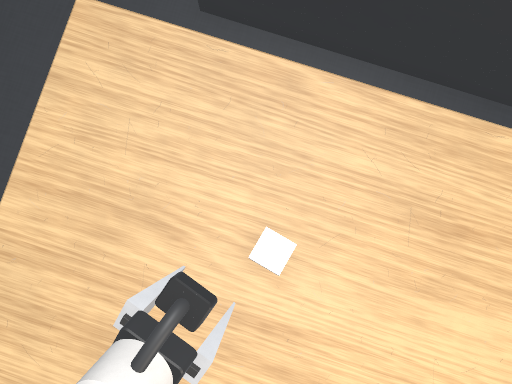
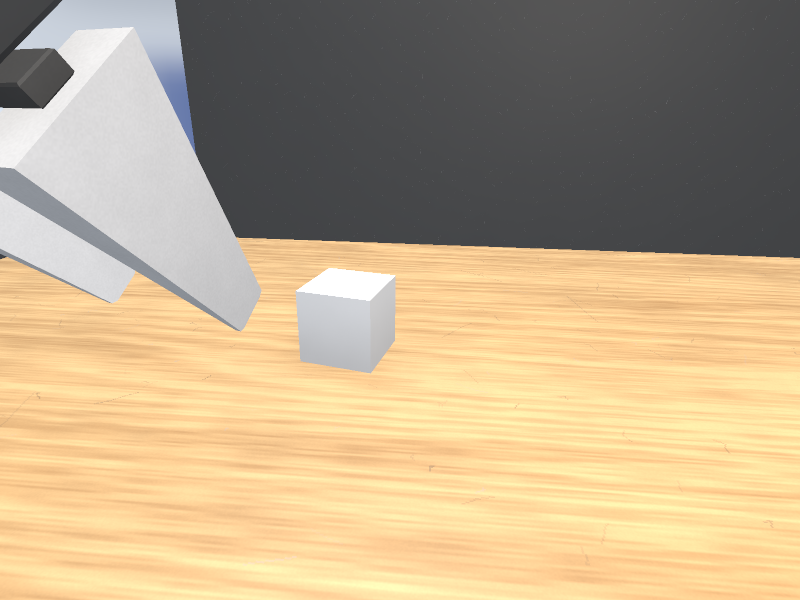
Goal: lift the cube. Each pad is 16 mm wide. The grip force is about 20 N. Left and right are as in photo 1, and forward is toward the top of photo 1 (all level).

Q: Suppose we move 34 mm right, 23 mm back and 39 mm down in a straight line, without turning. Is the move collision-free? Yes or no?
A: Yes
